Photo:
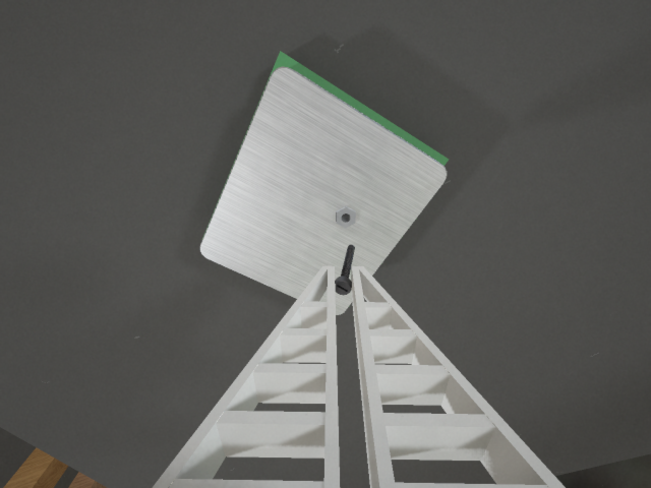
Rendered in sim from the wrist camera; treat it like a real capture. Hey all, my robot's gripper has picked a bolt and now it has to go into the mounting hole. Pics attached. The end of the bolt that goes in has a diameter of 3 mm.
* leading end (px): (351, 247)
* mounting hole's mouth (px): (345, 218)
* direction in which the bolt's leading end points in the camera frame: [0.18, -0.46, 0.87]
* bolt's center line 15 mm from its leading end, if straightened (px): (353, 268)
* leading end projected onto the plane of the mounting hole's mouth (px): (347, 218)
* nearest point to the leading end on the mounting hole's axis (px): (349, 247)
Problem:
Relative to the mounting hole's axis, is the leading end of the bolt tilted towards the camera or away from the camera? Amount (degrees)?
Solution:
1° away
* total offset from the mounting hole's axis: 0.7 mm
